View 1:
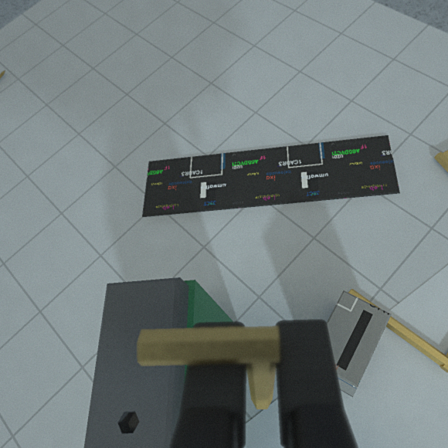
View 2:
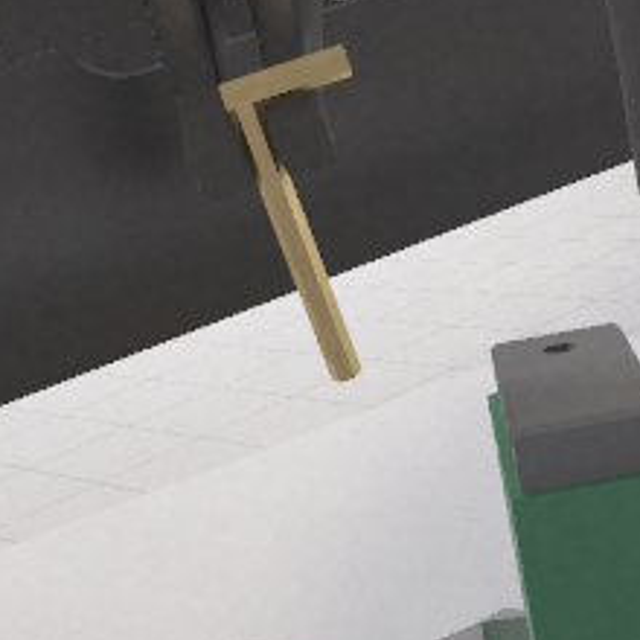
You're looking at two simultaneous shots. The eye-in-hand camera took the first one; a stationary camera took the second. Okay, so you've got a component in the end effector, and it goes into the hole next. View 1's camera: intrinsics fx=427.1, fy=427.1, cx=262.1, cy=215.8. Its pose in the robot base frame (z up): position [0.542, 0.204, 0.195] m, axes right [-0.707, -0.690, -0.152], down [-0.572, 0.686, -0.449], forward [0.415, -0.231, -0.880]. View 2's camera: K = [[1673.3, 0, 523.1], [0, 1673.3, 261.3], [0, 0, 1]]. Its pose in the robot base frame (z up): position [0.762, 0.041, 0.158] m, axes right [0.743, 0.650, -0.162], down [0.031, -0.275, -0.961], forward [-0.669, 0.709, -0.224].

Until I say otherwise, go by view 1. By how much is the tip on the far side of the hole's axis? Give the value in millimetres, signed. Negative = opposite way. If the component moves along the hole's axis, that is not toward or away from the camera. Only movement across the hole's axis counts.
-34

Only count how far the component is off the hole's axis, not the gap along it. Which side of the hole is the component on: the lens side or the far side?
the lens side

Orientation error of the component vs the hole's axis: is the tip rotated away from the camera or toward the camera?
Away

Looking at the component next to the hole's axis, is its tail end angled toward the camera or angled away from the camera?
Toward

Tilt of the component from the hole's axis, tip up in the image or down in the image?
Down

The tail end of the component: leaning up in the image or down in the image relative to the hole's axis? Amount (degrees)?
Up, 5.9°
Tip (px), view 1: (261, 399)
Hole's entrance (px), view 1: (128, 422)
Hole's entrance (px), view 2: (558, 348)
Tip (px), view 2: (347, 376)
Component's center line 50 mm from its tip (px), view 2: (238, 89)
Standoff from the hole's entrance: 3 mm
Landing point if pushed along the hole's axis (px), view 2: (351, 392)
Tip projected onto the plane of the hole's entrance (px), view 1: (263, 400)
